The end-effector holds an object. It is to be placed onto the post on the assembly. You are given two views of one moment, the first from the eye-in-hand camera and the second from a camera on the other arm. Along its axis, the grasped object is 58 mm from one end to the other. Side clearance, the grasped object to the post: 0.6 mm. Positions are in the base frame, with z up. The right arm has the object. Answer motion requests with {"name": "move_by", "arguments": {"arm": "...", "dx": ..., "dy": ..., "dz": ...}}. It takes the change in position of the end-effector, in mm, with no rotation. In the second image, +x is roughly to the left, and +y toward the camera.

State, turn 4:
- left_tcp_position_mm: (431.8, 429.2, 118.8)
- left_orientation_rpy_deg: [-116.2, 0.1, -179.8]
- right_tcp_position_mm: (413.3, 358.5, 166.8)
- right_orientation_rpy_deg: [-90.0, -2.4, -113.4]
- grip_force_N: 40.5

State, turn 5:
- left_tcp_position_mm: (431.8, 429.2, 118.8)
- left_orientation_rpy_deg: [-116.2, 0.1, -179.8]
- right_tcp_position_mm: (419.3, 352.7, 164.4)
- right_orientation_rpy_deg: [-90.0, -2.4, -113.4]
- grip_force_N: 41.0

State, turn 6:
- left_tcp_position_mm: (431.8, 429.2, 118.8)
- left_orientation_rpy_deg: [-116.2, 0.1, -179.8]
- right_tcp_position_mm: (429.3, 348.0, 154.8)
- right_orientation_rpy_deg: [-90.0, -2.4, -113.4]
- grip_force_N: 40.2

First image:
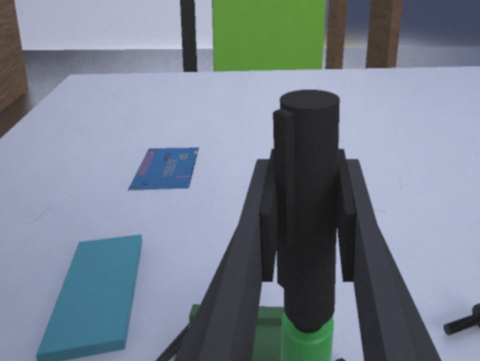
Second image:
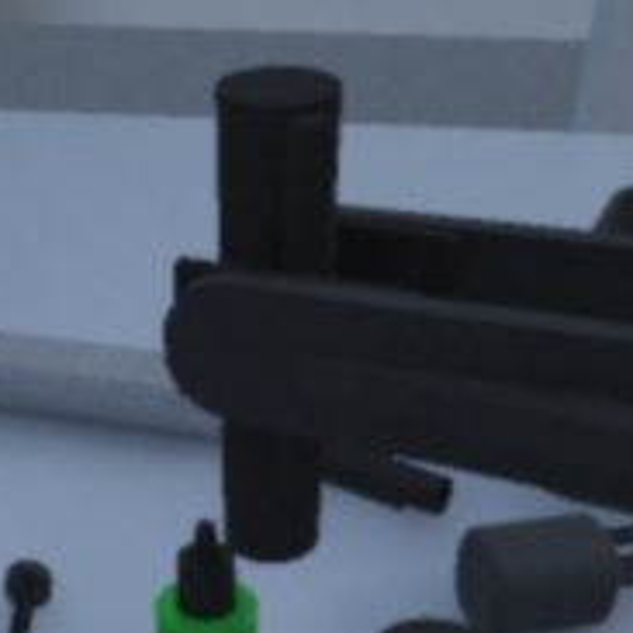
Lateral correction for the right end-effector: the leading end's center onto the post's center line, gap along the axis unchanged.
{"name": "move_by", "arguments": {"arm": "right", "dx": 8.9, "dy": -4.1, "dz": 0.0}}
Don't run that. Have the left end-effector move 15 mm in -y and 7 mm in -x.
{"name": "move_by", "arguments": {"arm": "left", "dx": -7.0, "dy": -15.0, "dz": 0.0}}
